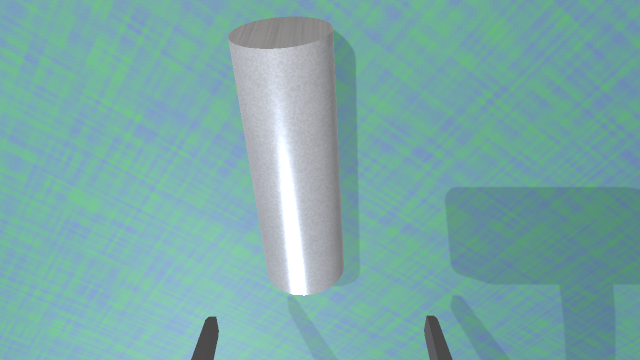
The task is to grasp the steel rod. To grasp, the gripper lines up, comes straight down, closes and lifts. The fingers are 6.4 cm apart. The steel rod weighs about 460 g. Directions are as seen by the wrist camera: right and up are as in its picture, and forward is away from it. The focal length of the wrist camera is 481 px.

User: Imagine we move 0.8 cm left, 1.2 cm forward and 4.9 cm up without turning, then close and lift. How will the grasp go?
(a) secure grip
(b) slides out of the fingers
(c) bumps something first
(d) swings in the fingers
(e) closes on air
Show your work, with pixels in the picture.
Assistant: Open fingertips: (199, 167) and (391, 166)
Their height above the table: 1.3 cm
Way in: clear.
The fingers overlap it by 1.6 cm from their tips.
Width at the pads: 2.9 cm
Once gripped, the pads press on it head-on.
Weight: about 460 g
Center of mass: (295, 167), 0.1 cm horizontally from the middle of where it's gripped
The pads can hold that.
Answer: a

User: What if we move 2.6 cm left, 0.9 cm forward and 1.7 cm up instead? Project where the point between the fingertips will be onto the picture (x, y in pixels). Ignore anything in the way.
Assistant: (241, 262)

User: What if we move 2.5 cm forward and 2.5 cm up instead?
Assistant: (321, 234)
